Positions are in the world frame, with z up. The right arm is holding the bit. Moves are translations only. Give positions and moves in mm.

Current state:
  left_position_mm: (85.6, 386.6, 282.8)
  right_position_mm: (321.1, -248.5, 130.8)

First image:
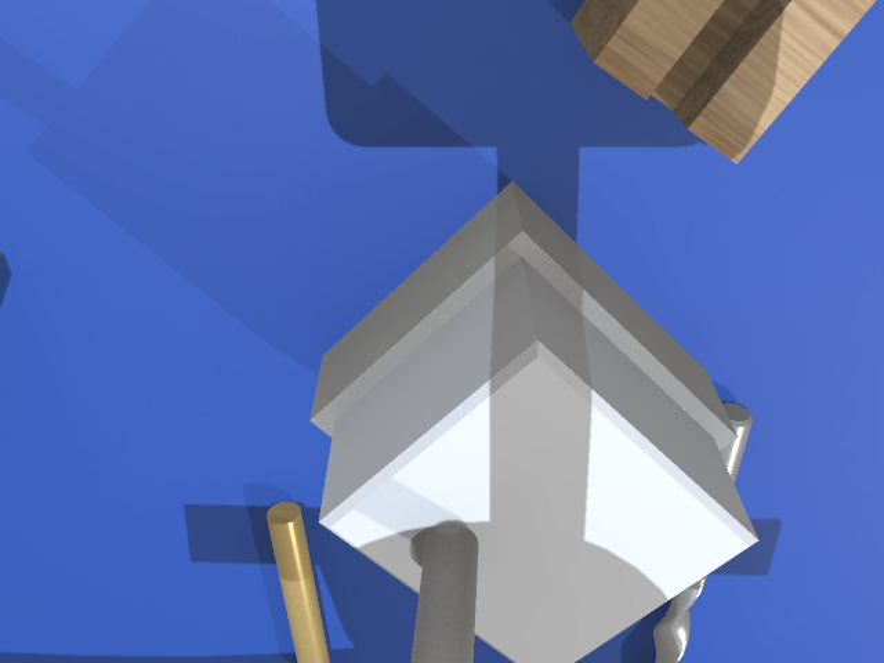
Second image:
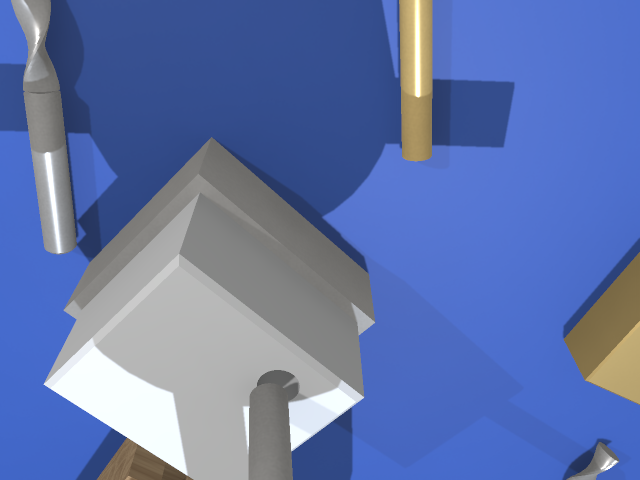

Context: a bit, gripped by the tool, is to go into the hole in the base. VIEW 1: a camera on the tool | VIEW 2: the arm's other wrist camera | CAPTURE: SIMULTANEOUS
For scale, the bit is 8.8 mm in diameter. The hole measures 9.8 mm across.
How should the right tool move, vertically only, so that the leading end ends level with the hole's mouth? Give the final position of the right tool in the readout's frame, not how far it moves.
(321.1, -248.5, 130.4)
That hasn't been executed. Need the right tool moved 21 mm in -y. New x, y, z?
(321.1, -269.5, 130.8)
